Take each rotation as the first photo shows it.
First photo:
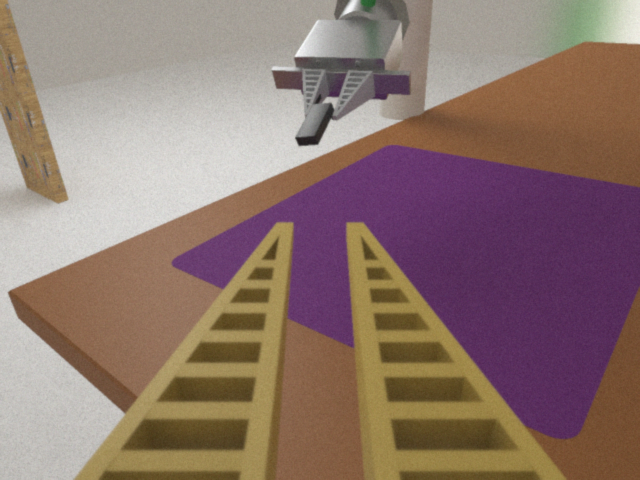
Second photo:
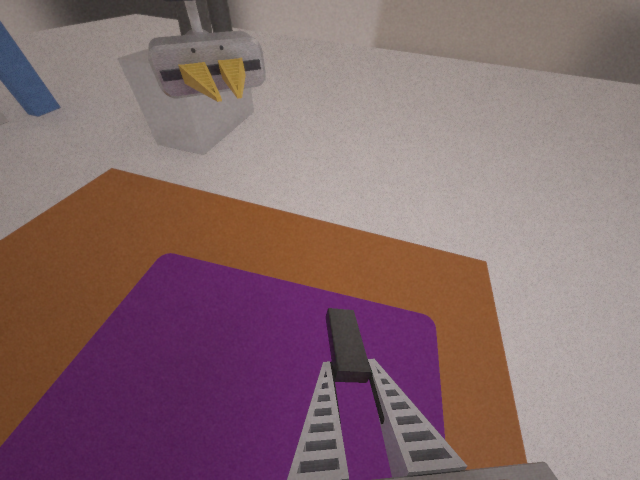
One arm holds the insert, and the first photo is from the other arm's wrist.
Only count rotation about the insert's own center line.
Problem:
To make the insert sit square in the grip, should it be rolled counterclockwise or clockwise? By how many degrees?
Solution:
Clockwise, 10 degrees
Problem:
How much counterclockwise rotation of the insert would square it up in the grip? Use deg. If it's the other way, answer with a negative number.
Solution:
-10
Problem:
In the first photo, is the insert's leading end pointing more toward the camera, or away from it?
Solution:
Toward
